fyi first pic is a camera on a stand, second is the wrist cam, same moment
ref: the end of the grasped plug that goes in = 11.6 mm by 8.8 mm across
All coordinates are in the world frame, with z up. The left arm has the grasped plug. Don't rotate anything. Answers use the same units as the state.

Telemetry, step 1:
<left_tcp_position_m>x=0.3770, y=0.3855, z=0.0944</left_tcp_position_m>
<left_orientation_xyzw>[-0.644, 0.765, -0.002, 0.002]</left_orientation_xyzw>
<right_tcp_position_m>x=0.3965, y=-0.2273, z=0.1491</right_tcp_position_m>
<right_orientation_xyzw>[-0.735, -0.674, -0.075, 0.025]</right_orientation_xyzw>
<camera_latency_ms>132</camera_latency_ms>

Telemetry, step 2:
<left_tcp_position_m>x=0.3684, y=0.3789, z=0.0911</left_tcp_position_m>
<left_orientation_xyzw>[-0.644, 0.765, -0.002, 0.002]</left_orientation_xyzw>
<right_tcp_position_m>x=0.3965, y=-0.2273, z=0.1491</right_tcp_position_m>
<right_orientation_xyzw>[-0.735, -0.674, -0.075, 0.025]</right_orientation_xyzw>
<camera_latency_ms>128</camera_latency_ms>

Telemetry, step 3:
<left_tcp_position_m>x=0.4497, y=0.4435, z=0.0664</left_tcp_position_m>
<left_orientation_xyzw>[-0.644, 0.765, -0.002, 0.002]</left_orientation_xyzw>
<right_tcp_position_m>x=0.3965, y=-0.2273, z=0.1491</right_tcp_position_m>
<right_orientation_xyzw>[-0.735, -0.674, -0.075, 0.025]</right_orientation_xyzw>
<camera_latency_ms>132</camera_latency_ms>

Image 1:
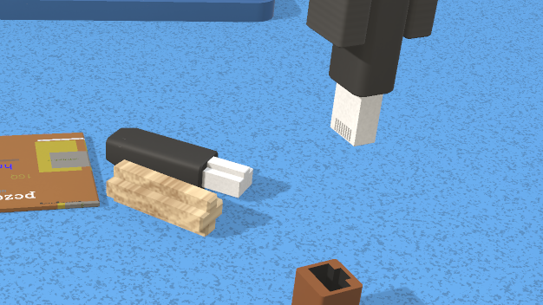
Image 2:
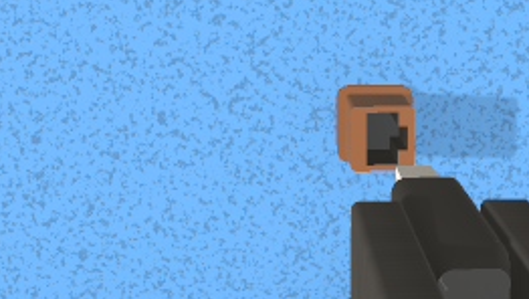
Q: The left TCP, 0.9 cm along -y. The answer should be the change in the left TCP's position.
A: x=0.0000, y=-0.0090, z=0.0000
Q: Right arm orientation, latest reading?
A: [-0.735, -0.674, -0.075, 0.025]
